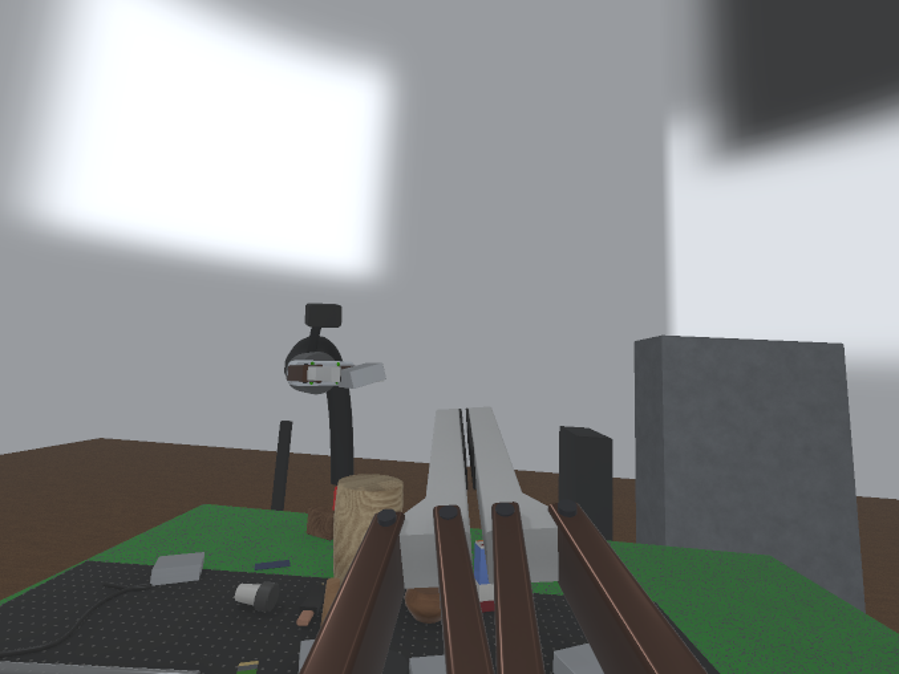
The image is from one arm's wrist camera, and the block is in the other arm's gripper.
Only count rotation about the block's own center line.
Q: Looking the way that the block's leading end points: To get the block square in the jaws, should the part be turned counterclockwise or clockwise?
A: Counterclockwise
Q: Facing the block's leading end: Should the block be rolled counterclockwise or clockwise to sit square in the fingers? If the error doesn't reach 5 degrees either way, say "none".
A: Clockwise
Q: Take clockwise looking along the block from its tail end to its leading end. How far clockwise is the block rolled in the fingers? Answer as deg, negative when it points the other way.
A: 16
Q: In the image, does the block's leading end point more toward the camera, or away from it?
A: Toward
